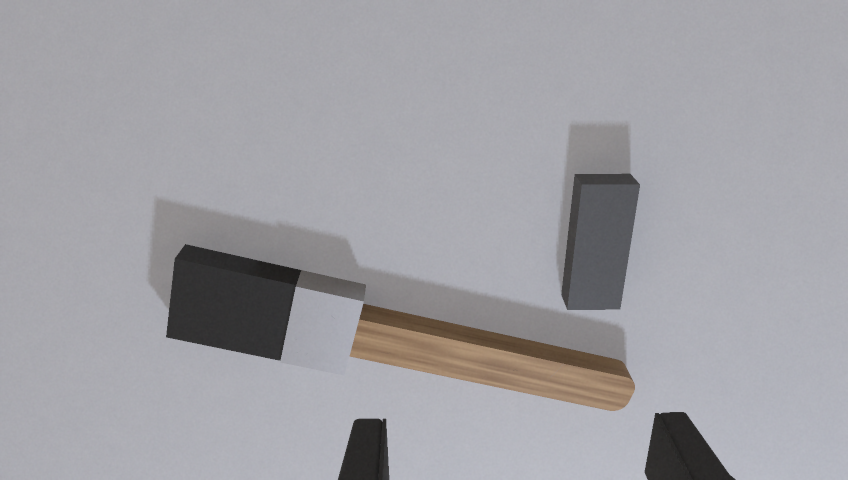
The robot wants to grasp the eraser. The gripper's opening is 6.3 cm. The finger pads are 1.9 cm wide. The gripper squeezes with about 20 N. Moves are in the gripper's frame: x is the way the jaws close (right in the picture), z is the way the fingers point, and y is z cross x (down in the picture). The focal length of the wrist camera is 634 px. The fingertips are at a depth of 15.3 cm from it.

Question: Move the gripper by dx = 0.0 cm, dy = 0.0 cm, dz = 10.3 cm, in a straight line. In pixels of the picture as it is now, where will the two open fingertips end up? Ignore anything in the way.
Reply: (398, 254) and (561, 251)

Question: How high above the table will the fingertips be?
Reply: 0.1 cm

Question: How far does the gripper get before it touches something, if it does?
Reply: About 9.4 cm

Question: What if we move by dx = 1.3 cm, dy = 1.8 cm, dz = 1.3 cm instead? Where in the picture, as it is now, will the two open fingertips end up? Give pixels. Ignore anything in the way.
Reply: (439, 464) and (671, 459)

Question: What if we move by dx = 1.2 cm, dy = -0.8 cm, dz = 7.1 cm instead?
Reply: (430, 275) and (618, 271)
